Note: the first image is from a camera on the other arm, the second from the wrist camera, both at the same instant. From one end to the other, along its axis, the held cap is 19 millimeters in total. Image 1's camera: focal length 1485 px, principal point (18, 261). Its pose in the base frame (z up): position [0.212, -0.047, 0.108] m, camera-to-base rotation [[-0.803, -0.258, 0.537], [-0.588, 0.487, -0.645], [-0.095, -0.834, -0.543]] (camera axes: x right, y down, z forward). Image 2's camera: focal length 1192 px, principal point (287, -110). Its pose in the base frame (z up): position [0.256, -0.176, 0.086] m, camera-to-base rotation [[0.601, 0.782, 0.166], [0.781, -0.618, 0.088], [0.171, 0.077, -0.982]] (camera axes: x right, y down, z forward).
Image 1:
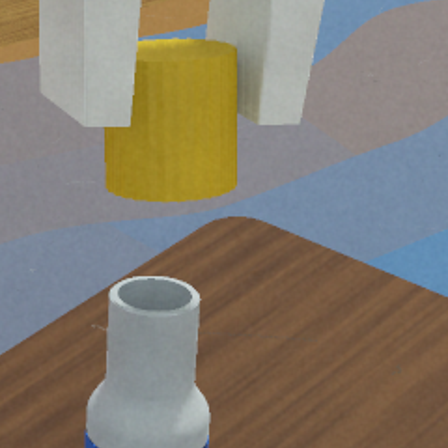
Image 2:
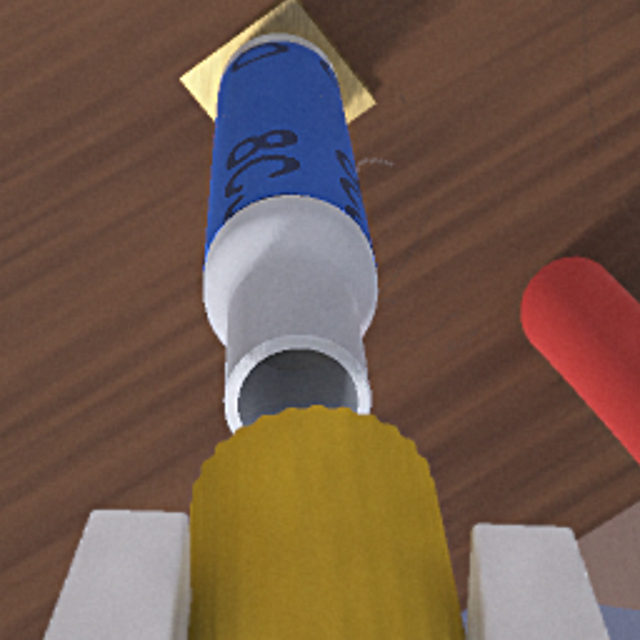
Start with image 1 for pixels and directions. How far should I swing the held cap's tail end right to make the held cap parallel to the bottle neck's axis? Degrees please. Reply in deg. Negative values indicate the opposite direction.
4
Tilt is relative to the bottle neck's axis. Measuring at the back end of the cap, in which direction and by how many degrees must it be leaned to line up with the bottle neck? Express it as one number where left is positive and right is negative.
-4°
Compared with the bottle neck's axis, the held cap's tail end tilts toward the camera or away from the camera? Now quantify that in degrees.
Away, 7°
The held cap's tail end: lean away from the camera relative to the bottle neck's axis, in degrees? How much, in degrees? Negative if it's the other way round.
7
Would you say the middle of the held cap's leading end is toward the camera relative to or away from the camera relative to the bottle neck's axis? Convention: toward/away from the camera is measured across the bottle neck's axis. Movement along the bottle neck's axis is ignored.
Toward
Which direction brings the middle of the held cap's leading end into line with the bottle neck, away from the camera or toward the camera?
Away
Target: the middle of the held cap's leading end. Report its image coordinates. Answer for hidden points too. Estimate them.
(171, 184)
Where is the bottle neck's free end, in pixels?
(154, 294)
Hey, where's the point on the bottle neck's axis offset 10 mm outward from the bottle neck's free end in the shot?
(158, 230)
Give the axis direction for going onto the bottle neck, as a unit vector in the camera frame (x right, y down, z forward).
[-0.01, 0.91, 0.42]
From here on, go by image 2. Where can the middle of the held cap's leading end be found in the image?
(313, 504)
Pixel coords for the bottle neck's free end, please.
(298, 403)
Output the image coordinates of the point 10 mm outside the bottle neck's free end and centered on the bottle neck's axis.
(302, 479)
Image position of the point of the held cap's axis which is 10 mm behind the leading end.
(323, 629)
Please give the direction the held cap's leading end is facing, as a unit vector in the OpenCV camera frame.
[-0.05, -0.32, 0.95]
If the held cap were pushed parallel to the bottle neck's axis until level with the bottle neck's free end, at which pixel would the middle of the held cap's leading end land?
(302, 356)
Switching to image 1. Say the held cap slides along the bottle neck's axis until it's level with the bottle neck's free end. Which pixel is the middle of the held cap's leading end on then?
(163, 308)
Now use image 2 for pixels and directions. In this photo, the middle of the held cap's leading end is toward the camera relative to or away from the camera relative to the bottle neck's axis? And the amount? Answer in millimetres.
Toward, 4.5 mm
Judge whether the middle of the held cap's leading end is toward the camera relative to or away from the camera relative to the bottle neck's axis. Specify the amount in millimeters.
Toward, 4.5 mm
